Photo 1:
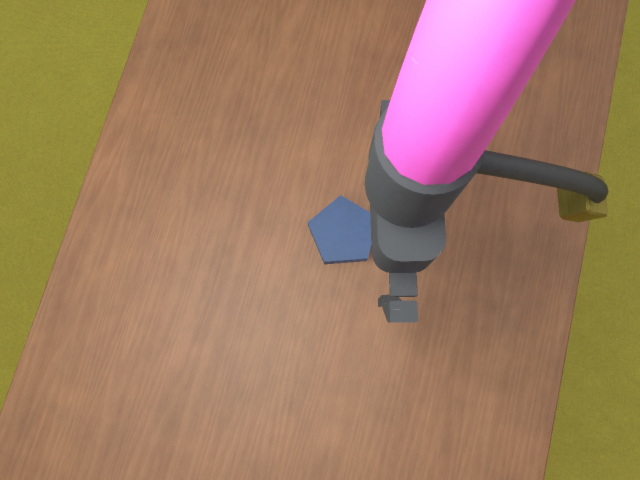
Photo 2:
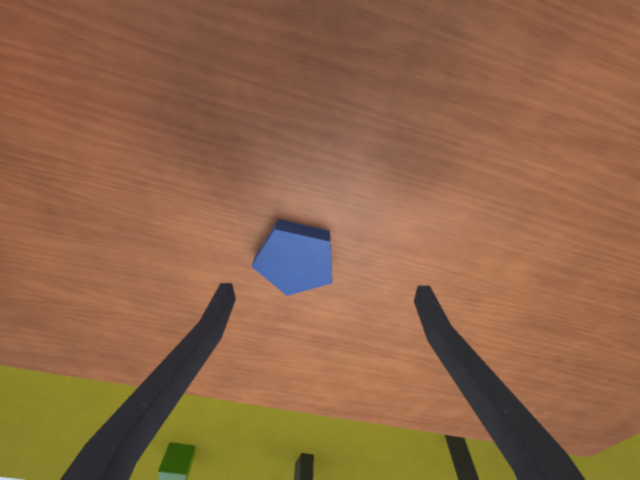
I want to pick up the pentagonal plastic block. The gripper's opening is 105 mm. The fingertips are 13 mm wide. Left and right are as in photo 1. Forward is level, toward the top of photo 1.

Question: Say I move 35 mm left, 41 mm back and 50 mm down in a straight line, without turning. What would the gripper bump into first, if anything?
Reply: Nothing
